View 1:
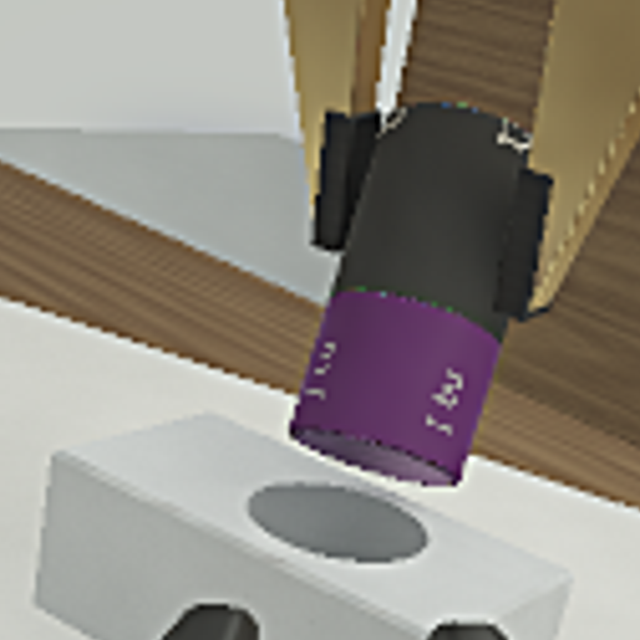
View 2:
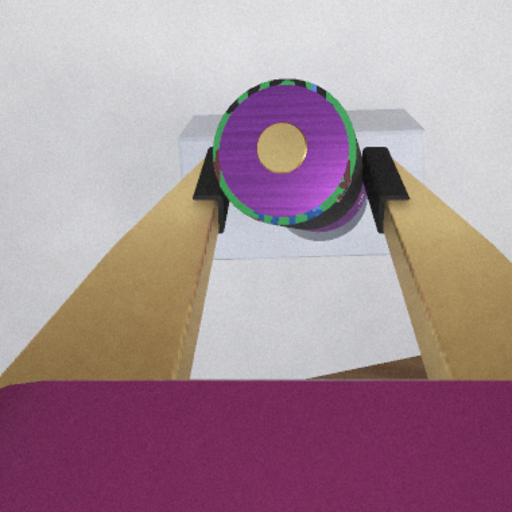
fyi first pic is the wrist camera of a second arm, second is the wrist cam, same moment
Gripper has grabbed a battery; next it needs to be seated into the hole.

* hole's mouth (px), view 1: [337, 520]
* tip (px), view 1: [372, 459]
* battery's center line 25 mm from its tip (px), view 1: [412, 329]
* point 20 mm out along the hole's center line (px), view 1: [360, 416]
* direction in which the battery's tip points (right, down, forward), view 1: [-0.30, 0.95, -0.05]
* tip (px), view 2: [317, 180]
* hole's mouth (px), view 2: [320, 197]
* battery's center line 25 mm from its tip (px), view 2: [306, 170]
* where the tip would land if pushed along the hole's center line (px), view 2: [316, 170]
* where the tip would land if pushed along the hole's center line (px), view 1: [362, 506]
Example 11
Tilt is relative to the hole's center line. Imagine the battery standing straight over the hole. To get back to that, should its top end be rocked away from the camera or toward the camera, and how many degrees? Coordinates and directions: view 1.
Toward the camera, 30 degrees.
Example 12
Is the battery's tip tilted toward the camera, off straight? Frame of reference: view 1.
Yes.
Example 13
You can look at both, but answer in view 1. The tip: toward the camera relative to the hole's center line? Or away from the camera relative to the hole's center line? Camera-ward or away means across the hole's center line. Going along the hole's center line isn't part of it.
away
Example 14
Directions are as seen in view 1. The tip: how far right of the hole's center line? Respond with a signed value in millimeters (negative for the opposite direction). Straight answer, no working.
3.8
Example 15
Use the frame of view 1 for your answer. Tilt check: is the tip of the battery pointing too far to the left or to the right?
left
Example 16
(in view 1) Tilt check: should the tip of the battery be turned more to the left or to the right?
right
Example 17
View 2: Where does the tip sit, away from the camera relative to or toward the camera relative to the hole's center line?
toward
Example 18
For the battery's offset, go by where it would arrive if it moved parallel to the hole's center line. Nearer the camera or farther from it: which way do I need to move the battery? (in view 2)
Farther from it.
